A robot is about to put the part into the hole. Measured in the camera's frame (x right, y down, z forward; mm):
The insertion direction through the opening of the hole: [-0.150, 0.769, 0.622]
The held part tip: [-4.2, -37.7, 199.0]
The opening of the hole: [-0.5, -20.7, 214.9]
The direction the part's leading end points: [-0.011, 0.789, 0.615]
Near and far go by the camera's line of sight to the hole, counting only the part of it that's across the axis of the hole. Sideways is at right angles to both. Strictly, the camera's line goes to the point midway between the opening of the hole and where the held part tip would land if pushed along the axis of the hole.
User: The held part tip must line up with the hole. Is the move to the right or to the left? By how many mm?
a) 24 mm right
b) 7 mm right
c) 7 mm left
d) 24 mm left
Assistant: b

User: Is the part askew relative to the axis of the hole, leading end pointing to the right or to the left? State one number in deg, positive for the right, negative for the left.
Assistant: 8

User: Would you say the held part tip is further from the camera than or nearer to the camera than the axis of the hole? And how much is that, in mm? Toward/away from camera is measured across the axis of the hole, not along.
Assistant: Nearer, 2 mm

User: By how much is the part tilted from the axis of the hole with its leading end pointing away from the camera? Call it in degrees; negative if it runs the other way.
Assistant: 0
